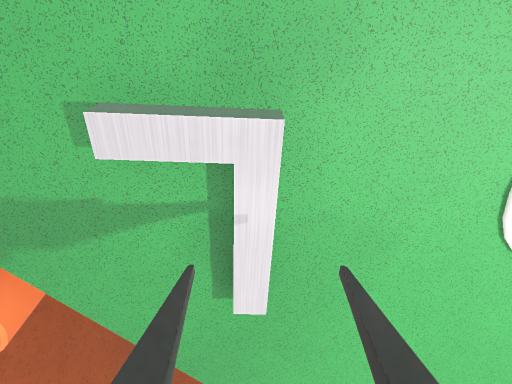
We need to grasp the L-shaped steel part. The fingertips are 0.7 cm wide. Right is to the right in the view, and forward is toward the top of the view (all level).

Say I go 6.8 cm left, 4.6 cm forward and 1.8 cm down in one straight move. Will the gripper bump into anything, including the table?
No.
